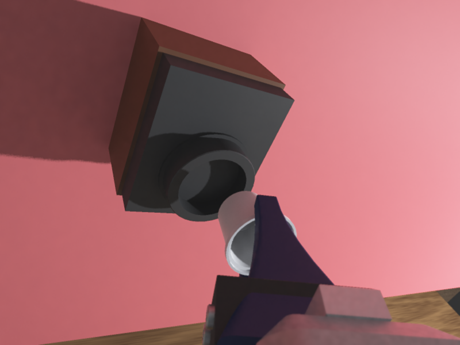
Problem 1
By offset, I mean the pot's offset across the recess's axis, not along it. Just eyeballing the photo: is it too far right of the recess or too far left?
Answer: It's too far right.
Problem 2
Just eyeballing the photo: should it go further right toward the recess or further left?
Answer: It should go further left.
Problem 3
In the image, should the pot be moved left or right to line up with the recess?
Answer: Left
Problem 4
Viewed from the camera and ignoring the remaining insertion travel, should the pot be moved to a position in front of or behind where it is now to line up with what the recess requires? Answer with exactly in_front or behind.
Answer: in_front
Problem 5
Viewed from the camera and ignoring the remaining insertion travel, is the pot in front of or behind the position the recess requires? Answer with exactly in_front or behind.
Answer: behind
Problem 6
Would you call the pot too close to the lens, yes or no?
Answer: No
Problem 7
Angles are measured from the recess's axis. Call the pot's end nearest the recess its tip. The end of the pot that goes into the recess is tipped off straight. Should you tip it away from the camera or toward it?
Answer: toward
